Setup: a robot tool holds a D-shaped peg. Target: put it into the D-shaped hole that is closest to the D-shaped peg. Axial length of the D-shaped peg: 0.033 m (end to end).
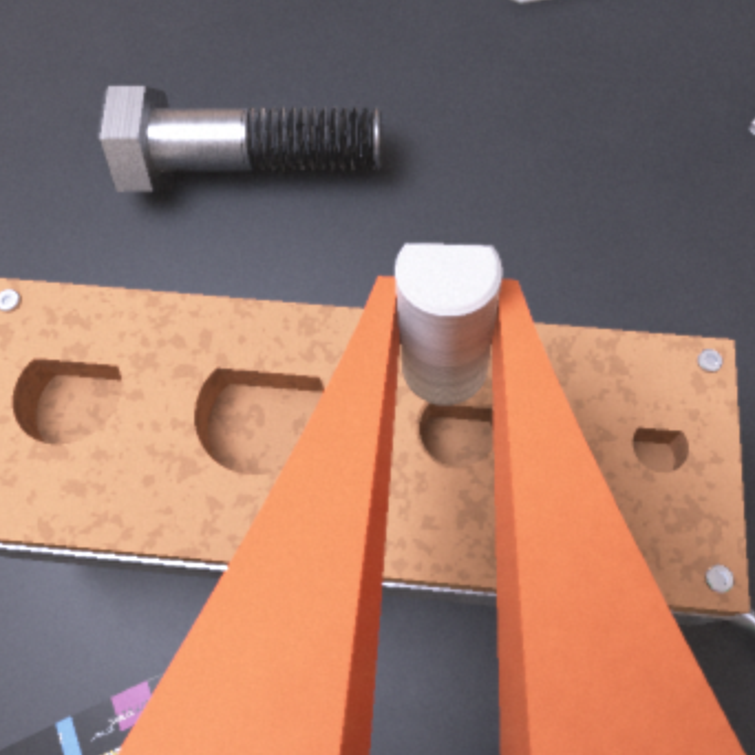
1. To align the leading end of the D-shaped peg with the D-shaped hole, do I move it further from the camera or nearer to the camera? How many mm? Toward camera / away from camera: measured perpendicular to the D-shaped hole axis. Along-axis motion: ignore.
4 mm nearer
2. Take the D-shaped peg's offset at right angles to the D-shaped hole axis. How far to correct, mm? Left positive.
-3 mm
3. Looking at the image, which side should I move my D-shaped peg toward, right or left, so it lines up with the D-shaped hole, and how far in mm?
Right, 3 mm
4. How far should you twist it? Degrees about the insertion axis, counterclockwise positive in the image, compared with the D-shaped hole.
-4
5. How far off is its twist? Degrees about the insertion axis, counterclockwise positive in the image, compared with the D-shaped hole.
+4
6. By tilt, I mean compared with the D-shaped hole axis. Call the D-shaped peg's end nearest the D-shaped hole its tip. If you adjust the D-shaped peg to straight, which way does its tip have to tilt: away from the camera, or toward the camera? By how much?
Away from the camera, 6 degrees
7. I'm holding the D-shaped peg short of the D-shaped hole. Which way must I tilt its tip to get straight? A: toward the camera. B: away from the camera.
B
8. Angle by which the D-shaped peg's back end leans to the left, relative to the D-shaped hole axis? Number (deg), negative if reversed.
0
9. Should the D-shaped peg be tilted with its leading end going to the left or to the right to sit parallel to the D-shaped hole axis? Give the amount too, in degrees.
0 degrees
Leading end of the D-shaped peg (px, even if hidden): (444, 367)
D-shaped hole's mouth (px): (458, 426)
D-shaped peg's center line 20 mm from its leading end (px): (447, 310)
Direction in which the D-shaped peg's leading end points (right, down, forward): [0.00, 0.49, 0.87]
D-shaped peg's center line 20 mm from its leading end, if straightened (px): (445, 323)
